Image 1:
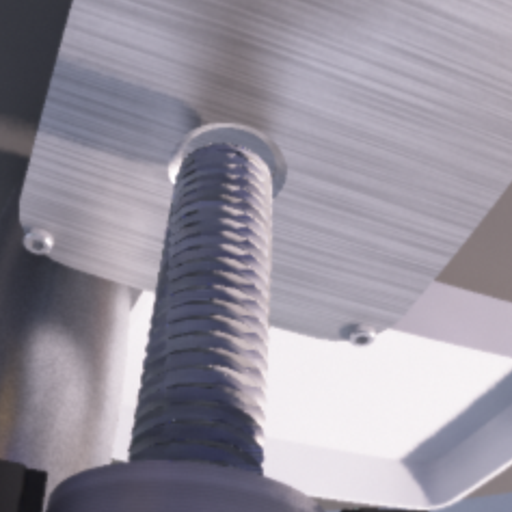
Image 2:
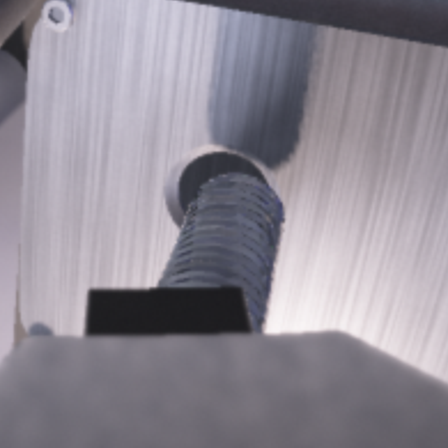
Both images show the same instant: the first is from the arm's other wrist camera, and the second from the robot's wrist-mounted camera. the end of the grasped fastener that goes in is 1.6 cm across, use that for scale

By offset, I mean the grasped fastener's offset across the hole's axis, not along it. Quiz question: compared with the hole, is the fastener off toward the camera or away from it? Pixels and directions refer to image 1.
Toward it
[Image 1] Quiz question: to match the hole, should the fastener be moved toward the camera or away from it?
Away from it
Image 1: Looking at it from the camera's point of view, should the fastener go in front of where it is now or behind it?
behind
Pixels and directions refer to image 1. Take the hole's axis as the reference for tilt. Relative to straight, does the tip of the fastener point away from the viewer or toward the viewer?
away
